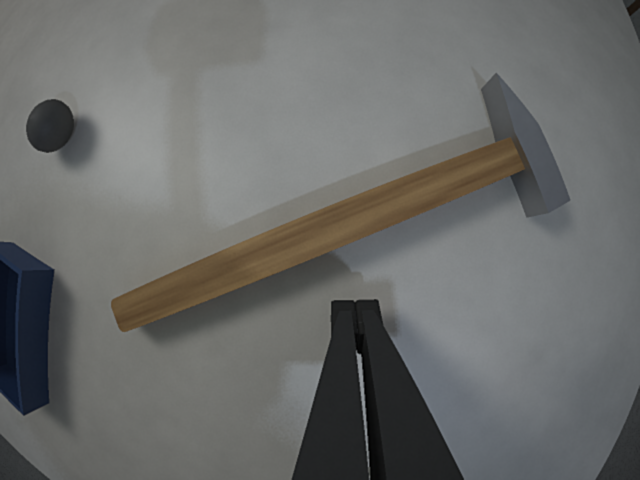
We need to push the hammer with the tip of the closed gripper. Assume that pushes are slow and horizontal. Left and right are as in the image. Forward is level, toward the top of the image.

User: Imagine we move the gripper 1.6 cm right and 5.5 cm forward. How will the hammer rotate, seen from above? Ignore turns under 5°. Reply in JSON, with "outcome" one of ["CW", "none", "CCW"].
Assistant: {"outcome": "CW"}
